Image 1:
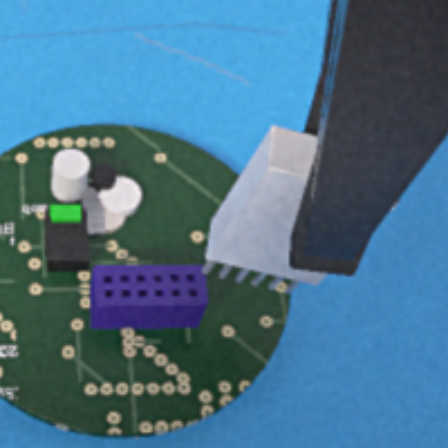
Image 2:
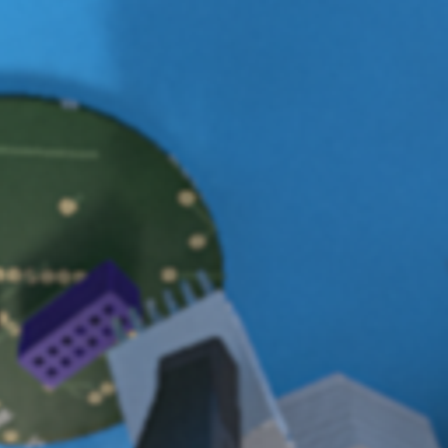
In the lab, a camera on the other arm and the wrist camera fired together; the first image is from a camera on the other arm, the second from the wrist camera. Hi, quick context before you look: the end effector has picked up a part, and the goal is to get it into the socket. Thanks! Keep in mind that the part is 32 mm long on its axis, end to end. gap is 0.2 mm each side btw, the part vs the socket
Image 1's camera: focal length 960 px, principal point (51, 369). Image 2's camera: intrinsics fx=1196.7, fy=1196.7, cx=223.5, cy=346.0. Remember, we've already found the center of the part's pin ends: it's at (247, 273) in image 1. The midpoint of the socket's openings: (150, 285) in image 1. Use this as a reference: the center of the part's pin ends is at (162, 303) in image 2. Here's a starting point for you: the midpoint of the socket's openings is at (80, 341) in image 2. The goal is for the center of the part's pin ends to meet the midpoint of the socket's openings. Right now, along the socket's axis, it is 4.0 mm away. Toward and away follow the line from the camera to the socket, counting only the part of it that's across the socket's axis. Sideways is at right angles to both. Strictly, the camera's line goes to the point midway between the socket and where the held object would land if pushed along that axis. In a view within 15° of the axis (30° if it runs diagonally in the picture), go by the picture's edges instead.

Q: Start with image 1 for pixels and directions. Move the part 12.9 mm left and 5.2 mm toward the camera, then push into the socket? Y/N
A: No. Tilt the part's rear end 7 degrees left and 3 degrees away from the camera, pivoting on its tip. Twist it 13 degrees counterclockwise, as seen from its rear end. Then make that move, and push it straight in.
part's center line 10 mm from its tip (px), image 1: (271, 244)
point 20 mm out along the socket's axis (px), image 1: (171, 212)
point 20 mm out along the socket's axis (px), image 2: (83, 438)
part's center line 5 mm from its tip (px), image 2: (170, 326)
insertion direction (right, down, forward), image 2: [-0.12, -0.60, 0.79]
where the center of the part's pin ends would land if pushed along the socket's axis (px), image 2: (160, 286)
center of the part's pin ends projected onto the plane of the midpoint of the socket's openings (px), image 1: (241, 286)
